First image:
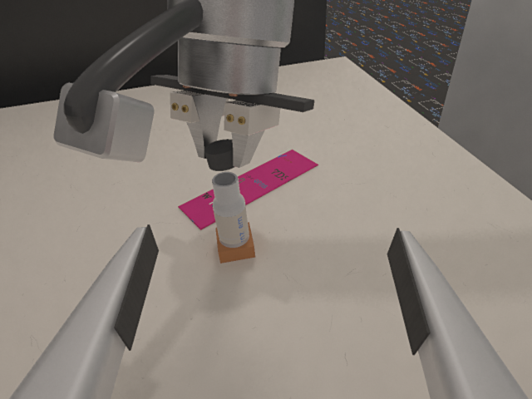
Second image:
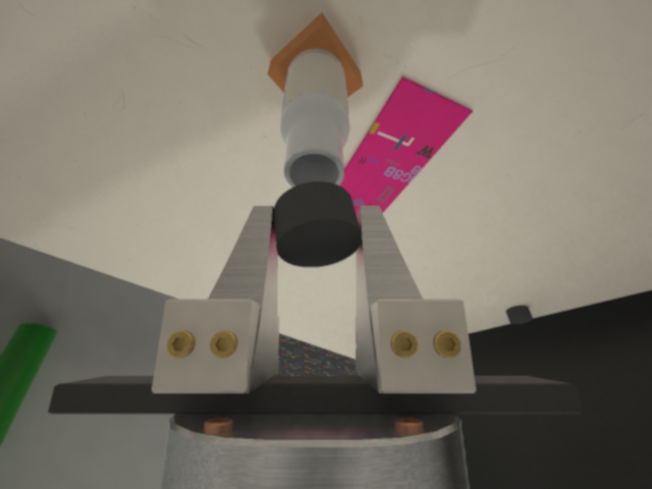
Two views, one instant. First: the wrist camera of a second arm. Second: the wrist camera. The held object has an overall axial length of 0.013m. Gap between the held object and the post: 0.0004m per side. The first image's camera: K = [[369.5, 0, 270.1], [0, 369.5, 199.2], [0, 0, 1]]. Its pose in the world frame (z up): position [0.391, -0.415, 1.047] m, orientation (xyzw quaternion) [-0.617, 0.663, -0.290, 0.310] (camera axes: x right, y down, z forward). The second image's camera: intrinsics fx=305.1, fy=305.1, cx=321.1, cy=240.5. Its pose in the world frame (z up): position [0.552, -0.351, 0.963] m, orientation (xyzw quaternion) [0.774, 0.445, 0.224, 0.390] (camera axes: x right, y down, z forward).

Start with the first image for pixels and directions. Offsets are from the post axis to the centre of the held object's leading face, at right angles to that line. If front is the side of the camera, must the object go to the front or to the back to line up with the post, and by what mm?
To the front, 2 mm.
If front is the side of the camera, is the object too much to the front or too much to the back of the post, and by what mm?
Too much to the back, 2 mm.
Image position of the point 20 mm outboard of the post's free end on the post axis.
(220, 155)
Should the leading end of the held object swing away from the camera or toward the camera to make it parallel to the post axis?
away
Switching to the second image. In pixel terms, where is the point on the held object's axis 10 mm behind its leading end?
(318, 237)
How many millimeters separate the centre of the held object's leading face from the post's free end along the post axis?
12 mm
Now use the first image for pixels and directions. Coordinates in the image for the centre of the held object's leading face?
(224, 163)
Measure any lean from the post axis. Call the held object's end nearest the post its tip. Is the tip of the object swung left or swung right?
It's swung right.
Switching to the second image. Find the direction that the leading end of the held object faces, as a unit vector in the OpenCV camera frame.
[-0.14, -0.82, 0.55]
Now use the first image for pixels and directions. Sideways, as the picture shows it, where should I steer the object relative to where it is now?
Further left
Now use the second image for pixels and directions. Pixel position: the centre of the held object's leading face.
(313, 209)
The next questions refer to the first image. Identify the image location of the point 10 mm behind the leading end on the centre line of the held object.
(221, 150)
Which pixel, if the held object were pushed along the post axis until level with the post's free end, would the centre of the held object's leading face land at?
(227, 176)
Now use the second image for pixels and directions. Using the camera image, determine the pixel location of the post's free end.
(314, 174)
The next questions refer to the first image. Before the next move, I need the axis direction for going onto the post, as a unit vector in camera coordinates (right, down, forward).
[0.05, 0.77, 0.64]
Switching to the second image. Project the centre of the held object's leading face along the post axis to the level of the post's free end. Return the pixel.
(314, 181)
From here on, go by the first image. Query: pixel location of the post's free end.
(224, 179)
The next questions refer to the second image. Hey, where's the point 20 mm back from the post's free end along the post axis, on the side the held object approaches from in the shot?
(313, 224)
